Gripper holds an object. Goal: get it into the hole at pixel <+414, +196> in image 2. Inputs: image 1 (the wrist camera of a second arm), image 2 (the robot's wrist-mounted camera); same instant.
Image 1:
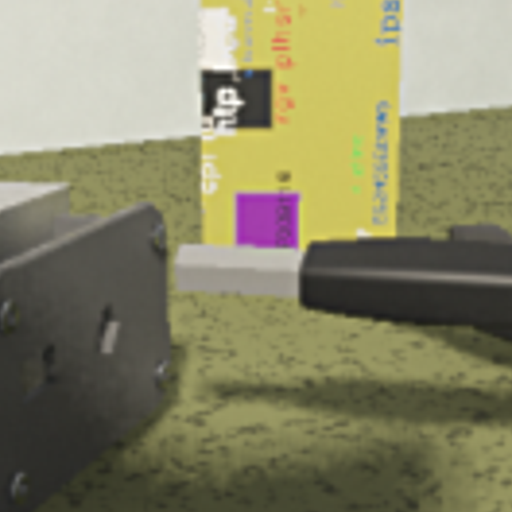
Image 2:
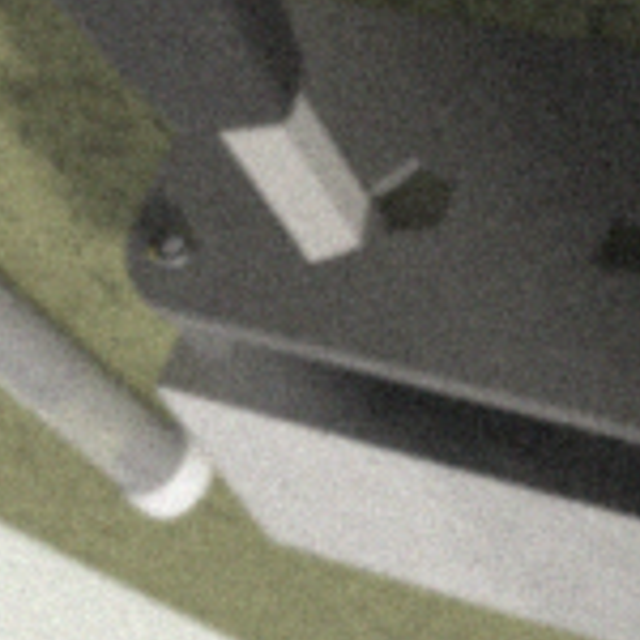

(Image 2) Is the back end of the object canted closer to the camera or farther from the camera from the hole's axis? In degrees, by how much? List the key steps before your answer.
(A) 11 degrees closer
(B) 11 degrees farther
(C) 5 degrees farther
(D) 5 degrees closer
If it were straight, the object would be seen about 35° from end-on
It's seen about 40° from end-on
Its back end leans 40 - 35 = 5° farther from the camera, so its tip points closer to the camera
So: C
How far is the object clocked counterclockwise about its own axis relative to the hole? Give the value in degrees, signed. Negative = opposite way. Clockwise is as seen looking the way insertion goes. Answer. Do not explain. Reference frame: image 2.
14
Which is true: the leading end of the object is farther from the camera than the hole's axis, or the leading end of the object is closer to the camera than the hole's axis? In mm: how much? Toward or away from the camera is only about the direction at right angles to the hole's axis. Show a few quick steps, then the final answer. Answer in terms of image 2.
Image 2: tip at (331, 226), hole at (414, 196)
Image 1: tip at (180, 268), hole at (106, 330)
Let g be the gap along the axis, d the offset away from image 2's camera, and s the offset to the right in image 2
s ≈ -6.8 mm
In image 2 it looks 0.5 mm out along the axis: 0.57 g + 0.82 d + 0.03 s = 0.5
In image 1 it looks 9.1 mm out along the axis: 0.91 g + 0.36 d - 0.2 s = 9.1
Solving: g = 11.3 mm, d = -7.0 mm
So: Closer, 7.0 mm
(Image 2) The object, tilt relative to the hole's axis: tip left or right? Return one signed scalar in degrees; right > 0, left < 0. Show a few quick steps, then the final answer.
Tip at (331, 226)
20 mm back along its center line: (223, 66)
If it were straight, that would be at (249, 71)
The difference has a component of 22.0 px left
At about 15.1 px/mm, that's 22.0 / 15.1 = 1.5 mm
Its back end leans asin(1.5 / 20) = 4° that way, so its tip points right
So: 4
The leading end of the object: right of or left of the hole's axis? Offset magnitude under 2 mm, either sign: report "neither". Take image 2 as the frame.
Left
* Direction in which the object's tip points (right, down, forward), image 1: [-0.97, -0.07, 0.21]
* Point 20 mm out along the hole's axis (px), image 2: (349, 52)
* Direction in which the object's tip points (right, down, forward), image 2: [0.52, 0.55, 0.66]
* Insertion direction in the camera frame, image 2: [0.44, 0.52, 0.73]
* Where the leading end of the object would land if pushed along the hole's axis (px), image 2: (369, 297)
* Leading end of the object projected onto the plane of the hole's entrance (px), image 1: (104, 262)
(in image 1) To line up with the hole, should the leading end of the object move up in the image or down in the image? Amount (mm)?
Down, 9.3 mm
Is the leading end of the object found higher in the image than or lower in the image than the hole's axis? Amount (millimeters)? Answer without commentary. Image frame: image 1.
Higher, 9.3 mm
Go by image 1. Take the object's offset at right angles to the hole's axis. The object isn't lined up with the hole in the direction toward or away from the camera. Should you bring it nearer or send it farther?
Farther
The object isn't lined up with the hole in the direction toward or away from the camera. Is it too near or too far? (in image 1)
Too near
